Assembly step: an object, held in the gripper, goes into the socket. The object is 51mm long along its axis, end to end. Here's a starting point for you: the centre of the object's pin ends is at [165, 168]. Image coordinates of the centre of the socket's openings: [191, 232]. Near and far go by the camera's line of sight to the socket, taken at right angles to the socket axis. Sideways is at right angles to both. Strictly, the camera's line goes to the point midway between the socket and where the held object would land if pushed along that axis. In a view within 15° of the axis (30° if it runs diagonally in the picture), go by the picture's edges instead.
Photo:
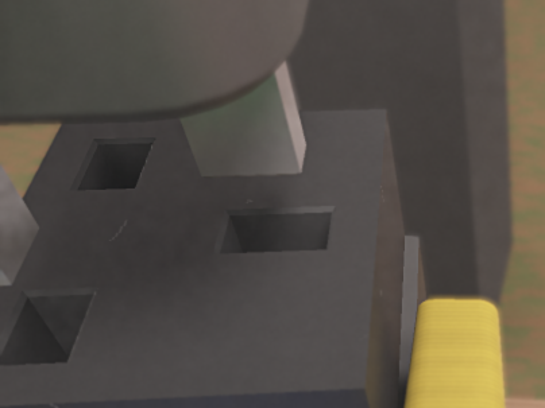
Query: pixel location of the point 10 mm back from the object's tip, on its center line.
[117, 53]
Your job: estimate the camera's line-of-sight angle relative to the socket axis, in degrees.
54
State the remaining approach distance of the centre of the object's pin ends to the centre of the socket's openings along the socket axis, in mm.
6.8 mm
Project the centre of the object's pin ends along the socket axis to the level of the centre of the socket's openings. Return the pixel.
[191, 232]
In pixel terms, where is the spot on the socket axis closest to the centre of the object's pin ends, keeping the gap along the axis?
[165, 168]
